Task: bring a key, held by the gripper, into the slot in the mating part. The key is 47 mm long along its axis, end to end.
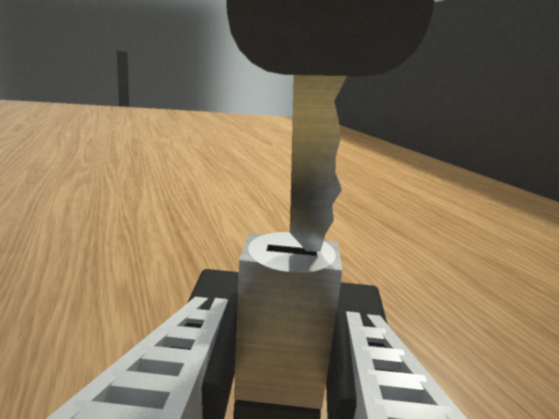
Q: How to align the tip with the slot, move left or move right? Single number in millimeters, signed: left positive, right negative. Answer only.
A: 3
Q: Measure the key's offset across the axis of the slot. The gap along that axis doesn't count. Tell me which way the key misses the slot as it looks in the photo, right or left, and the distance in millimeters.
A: Right, 3 millimeters
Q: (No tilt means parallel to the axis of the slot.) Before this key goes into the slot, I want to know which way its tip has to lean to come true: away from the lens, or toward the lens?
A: Toward the lens
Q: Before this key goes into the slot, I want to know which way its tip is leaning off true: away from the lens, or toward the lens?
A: Away from the lens
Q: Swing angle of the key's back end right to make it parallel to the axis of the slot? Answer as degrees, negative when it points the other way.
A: 2.8
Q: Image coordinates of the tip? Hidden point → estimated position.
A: [313, 247]
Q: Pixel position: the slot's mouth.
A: [291, 250]
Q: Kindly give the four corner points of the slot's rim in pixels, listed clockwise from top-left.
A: [267, 244], [317, 249], [317, 256], [265, 251]
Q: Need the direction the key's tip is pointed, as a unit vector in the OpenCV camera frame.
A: [-0.01, 0.89, 0.46]
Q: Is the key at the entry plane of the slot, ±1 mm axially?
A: yes
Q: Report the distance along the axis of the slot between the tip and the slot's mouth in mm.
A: 1 mm
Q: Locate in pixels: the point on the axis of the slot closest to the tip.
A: [292, 245]
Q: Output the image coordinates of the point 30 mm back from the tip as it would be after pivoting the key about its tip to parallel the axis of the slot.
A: [338, 29]
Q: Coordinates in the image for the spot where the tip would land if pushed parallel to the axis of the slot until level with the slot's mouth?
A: [312, 252]
